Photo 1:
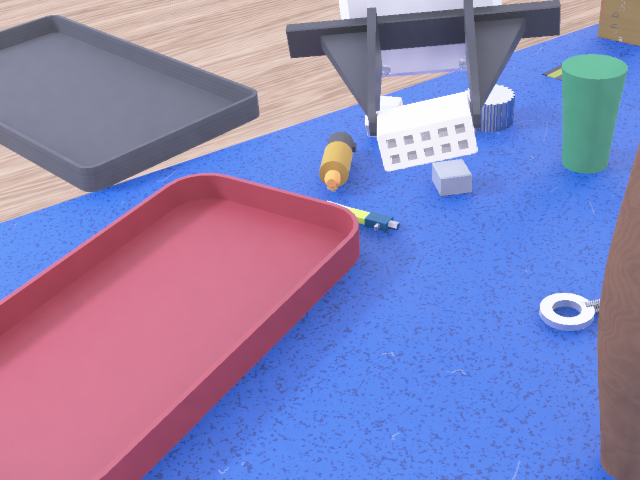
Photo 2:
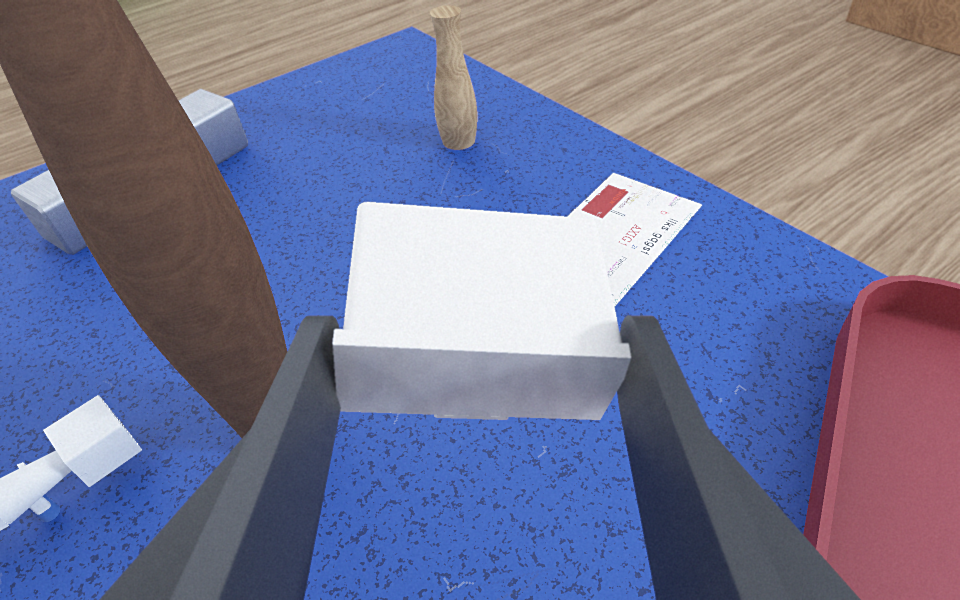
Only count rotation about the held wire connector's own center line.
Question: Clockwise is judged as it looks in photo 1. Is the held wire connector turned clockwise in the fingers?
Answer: no
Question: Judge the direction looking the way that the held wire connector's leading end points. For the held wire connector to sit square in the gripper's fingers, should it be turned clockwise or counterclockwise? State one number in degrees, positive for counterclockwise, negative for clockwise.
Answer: 8
